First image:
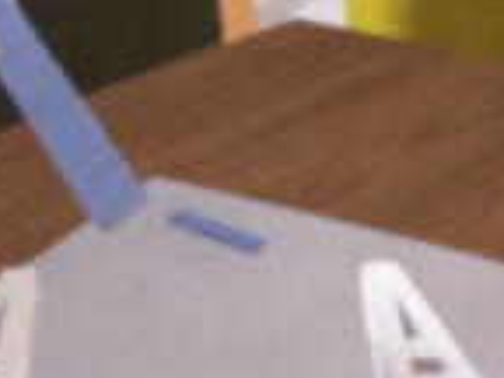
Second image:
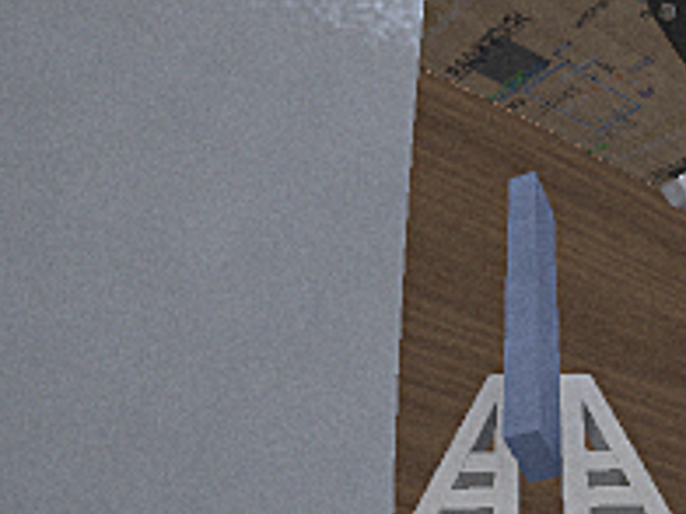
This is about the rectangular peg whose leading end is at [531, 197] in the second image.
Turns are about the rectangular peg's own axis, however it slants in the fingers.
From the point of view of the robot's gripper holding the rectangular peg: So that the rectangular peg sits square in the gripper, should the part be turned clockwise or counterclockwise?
clockwise

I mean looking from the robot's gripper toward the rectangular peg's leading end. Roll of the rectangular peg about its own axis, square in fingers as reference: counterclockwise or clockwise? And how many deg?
counterclockwise, 19°

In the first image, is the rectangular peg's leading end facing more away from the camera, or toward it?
toward

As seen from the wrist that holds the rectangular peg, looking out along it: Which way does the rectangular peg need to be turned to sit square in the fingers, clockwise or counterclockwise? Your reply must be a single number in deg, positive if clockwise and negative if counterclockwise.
19
